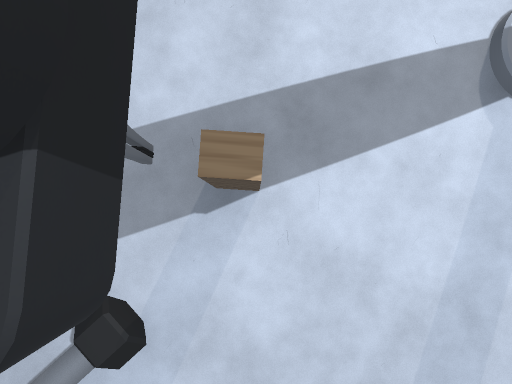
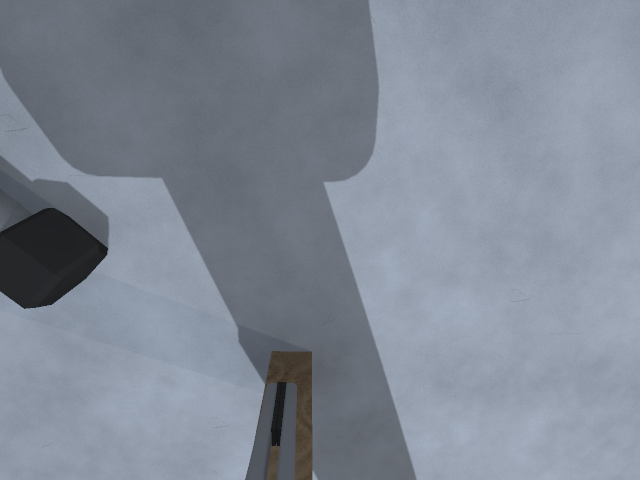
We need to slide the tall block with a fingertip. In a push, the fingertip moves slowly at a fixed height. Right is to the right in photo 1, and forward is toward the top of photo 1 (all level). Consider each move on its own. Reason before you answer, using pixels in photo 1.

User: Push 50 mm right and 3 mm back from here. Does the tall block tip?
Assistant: Center of mass: [235, 166]
Path: [147, 154] to [226, 160]
The push is 82 mm up, and the edge of the base is 18 mm past the center of mass.
Tipping takes table friction over about 0.2, and most tables have more.
Answer: Yes

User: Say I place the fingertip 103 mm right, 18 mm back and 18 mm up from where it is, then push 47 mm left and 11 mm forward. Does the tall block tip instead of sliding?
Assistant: Center of mass: [235, 166]
Path: [314, 180] to [234, 161]
The push is 100 mm up, and the edge of the base is 19 mm past the center of mass.
Tipping takes table friction over about 0.2, and most tables have more.
Answer: Yes.

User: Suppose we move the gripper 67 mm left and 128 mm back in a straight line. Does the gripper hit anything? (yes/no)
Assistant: Path of the gripper's tip: [147, 154] to [36, 359]
Height above the table: 82 mm to 82 mm
Nothing is in the way.
Answer: no
